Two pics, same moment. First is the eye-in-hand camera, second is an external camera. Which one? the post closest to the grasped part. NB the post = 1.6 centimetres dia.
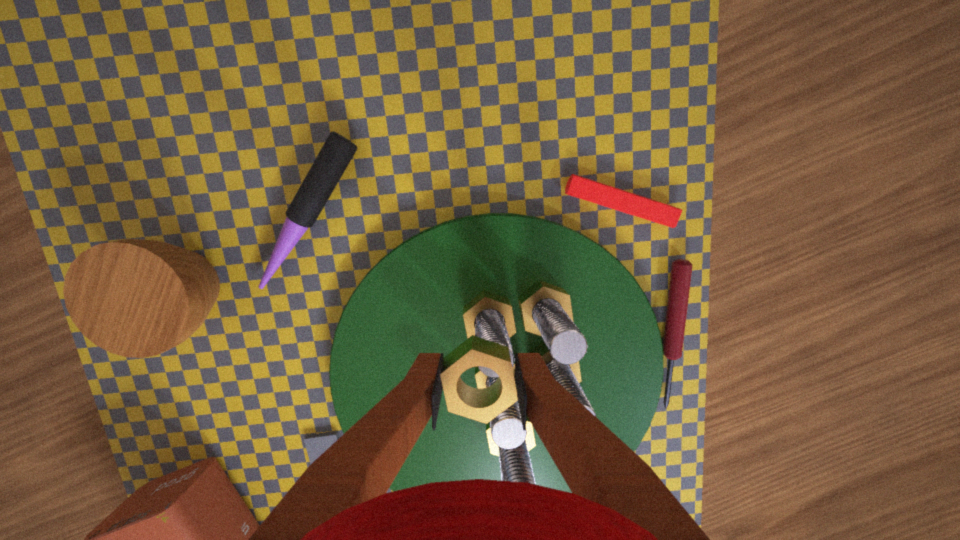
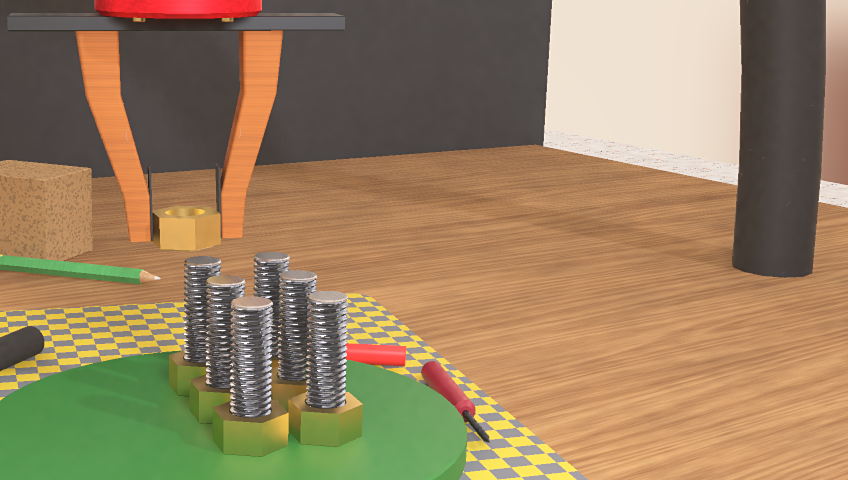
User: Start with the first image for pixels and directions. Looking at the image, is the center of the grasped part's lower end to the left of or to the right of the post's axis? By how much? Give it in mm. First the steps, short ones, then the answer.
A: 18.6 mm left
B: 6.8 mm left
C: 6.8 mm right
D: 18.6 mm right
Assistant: Leading end at (479, 369), post at (495, 361)
Gap along the axis ≈ 7.2 mm
Pushed straight on, it lands at (478, 361)
Its miss has a component of 16.6 px left
Scale that way ≈ 2.43 px/mm
Offset = 16.6 / 2.43 = 6.8 mm
So: B
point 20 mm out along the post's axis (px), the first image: (499, 386)
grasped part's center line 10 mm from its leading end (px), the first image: (479, 382)
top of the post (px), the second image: (202, 260)
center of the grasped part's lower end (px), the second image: (186, 243)
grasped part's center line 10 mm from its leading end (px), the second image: (185, 220)
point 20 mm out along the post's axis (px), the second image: (203, 213)
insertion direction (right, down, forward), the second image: [-0.04, 0.98, 0.21]
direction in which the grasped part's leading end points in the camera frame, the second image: [-0.01, 0.98, 0.22]
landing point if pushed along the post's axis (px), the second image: (186, 260)
